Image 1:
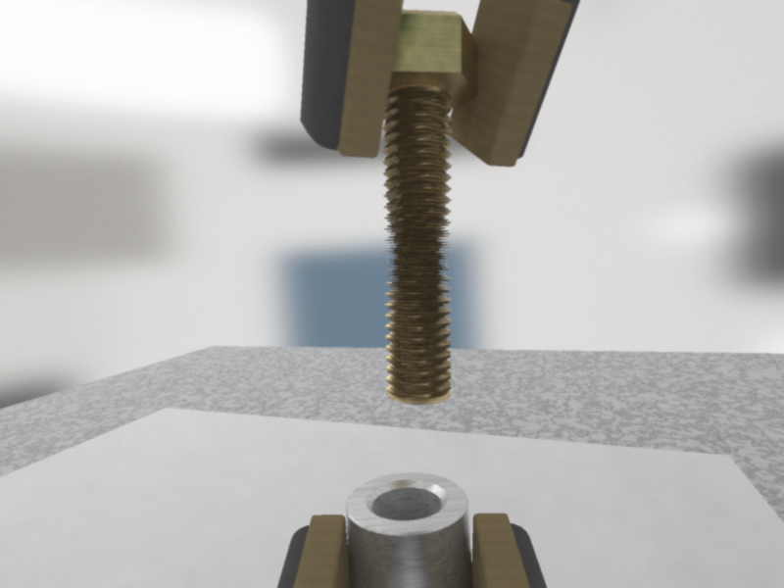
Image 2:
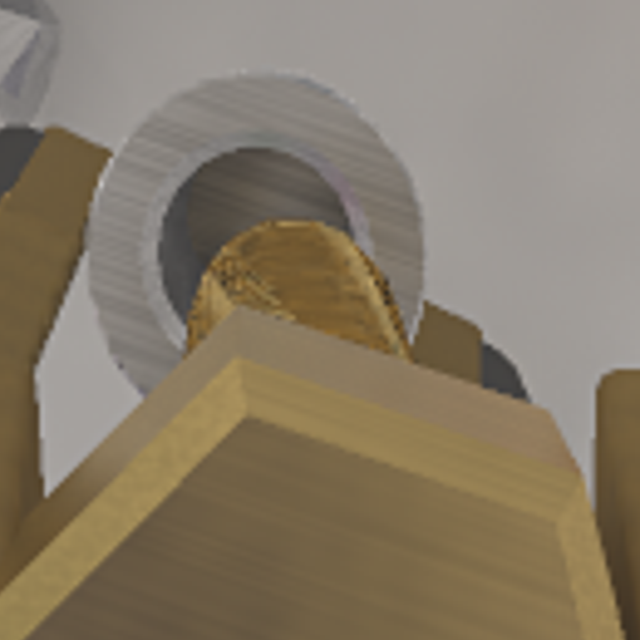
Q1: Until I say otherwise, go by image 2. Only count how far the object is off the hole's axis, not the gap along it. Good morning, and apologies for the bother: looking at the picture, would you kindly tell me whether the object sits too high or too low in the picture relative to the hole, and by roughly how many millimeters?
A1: Too low, by 3.1 mm

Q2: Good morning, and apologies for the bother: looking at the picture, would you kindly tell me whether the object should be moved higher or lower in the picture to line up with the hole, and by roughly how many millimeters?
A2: Higher, by 3.1 mm

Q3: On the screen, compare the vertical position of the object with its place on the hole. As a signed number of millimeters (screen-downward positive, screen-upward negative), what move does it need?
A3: -3.1 mm

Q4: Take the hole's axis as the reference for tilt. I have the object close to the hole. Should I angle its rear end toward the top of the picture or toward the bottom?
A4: Top

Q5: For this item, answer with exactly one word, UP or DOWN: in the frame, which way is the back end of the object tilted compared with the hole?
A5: DOWN

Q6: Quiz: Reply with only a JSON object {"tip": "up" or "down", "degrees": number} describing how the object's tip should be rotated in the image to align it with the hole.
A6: {"tip": "down", "degrees": 4.3}

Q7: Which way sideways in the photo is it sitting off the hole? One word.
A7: right

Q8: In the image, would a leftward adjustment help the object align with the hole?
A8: Yes
